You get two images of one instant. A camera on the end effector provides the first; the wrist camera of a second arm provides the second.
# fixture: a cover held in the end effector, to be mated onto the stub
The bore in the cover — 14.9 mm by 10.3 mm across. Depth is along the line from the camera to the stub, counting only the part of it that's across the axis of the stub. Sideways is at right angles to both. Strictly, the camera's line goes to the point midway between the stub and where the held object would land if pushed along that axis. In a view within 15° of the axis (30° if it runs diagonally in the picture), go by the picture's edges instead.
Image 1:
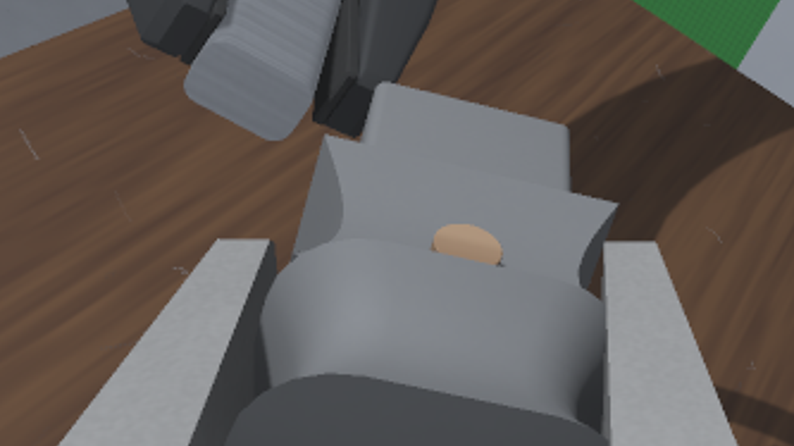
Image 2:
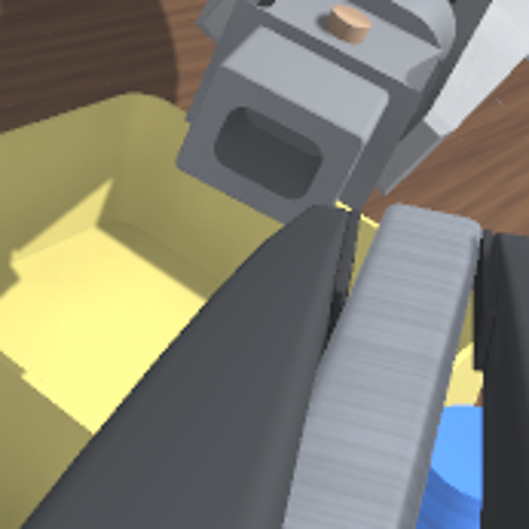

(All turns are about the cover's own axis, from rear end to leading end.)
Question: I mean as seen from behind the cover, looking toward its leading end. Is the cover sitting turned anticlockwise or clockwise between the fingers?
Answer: Clockwise

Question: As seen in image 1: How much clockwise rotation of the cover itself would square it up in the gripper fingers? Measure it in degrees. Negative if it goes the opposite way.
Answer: -16

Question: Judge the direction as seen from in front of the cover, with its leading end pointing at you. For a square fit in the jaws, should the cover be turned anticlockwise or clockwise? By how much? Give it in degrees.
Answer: 16° clockwise

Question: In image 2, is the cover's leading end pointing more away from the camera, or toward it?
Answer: Toward

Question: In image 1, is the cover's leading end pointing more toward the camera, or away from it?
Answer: Away

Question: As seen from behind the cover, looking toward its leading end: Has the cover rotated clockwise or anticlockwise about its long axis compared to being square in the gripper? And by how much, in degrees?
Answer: 16° clockwise
